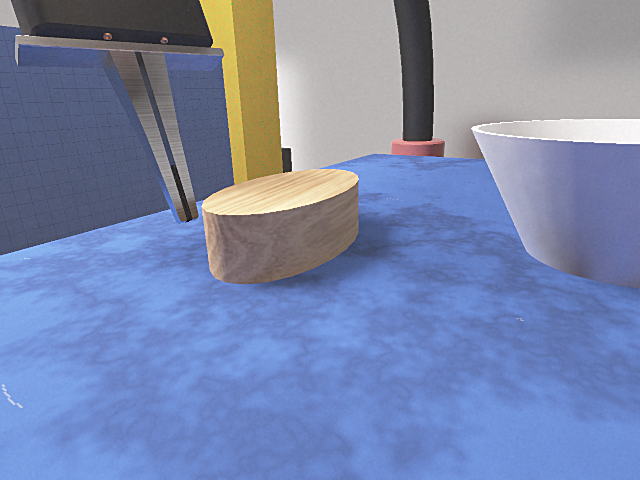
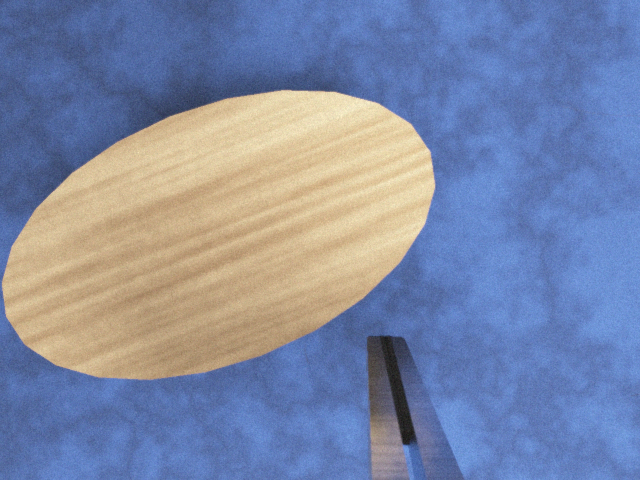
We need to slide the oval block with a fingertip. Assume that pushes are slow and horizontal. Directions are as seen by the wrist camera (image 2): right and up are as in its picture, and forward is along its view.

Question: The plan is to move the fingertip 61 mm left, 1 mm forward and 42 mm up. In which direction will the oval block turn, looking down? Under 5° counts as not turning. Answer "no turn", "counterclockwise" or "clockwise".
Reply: no turn

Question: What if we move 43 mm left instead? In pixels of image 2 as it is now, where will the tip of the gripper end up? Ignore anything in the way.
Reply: (262, 341)

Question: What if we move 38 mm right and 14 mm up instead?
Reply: (491, 302)

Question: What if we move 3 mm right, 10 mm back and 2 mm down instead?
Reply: (400, 357)

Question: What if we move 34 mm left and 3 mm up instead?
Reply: (288, 332)
